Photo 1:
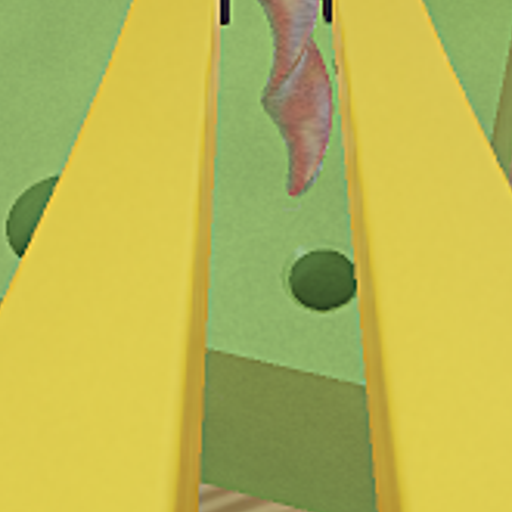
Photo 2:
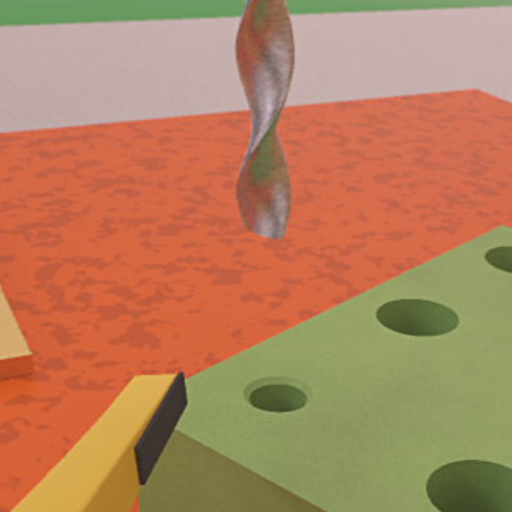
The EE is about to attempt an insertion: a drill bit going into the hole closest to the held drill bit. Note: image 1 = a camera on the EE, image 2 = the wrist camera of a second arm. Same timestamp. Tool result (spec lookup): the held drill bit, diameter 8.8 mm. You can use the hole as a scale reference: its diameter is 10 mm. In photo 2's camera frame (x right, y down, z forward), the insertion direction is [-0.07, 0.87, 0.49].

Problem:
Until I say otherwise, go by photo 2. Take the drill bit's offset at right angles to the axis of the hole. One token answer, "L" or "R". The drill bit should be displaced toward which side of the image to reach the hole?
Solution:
R

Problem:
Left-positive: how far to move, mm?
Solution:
-3.0 mm

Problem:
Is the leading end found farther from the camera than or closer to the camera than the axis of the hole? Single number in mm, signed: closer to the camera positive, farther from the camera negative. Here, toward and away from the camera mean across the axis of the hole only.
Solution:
-2.1

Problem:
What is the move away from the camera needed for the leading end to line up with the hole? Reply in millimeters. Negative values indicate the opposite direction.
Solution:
-2.1
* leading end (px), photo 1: (304, 170)
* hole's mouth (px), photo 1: (323, 275)
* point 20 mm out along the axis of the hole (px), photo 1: (313, 191)
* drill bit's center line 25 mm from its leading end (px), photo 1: (289, 37)
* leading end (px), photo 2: (263, 230)
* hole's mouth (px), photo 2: (278, 393)
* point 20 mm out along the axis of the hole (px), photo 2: (280, 288)
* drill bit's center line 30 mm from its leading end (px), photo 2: (265, 36)
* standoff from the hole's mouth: 29.3 mm
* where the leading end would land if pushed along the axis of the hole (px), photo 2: (261, 387)
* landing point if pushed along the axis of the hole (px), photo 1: (319, 297)

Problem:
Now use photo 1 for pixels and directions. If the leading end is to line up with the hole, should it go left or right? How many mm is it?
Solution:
right, 0.9 mm
